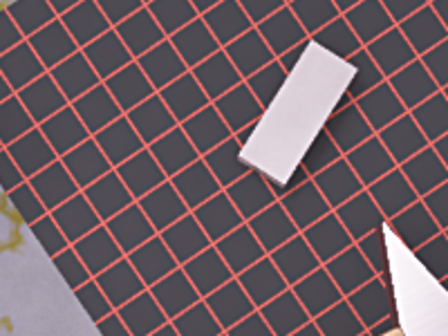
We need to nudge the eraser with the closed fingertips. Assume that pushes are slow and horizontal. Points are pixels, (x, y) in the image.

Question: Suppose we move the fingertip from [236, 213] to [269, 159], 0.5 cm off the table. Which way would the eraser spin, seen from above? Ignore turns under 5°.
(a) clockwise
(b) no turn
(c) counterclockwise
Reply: b

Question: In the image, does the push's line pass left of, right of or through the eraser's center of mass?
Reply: Through it

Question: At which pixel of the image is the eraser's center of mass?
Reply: [297, 114]

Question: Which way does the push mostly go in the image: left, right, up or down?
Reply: up
